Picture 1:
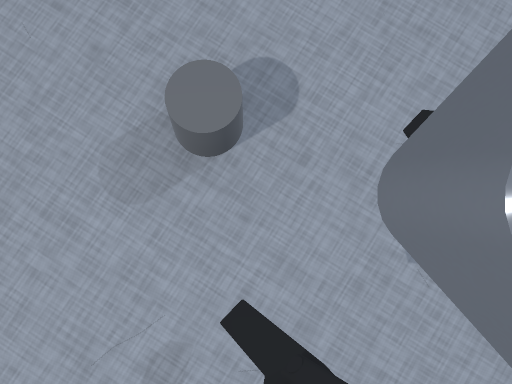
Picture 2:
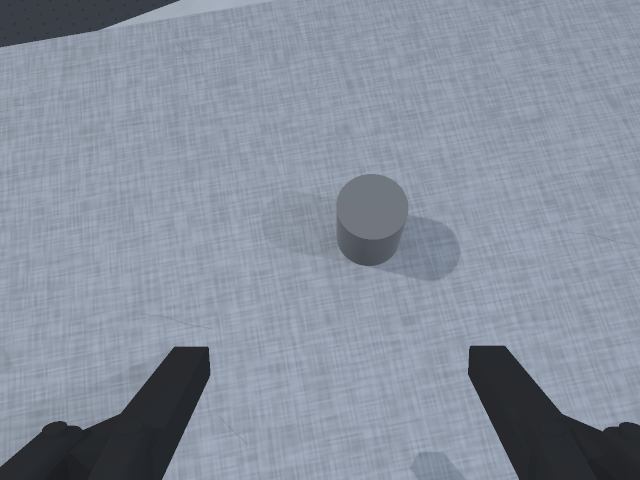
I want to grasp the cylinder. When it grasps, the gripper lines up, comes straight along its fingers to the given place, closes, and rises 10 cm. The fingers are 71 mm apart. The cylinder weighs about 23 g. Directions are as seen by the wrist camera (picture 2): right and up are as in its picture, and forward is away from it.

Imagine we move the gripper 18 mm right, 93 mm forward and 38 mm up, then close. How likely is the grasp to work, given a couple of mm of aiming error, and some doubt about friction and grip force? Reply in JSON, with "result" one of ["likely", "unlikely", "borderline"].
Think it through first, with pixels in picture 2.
Open fingertips: (291, 230) and (452, 229)
Their height above the table: 23 mm
Way in: clear.
The fingers overlap it by 15 mm from their tips.
Width at the pads: 29 mm
Once gripped, the pads press on it about 10° from head-on.
Weight: about 23 g
Center of mass: (370, 222)
The pads can hold that.
Answer: {"result": "likely"}

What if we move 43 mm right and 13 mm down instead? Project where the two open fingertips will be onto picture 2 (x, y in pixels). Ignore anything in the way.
(363, 408) and (624, 408)

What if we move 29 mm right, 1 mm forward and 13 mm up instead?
(314, 312) and (572, 311)

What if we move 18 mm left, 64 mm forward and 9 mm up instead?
(195, 301) and (376, 300)

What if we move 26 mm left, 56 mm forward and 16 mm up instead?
(170, 285) and (358, 284)

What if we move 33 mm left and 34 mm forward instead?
(132, 339) and (343, 338)

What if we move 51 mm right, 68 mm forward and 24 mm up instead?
(370, 262) and (549, 261)

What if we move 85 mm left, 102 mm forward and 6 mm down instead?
(70, 325) and (223, 324)
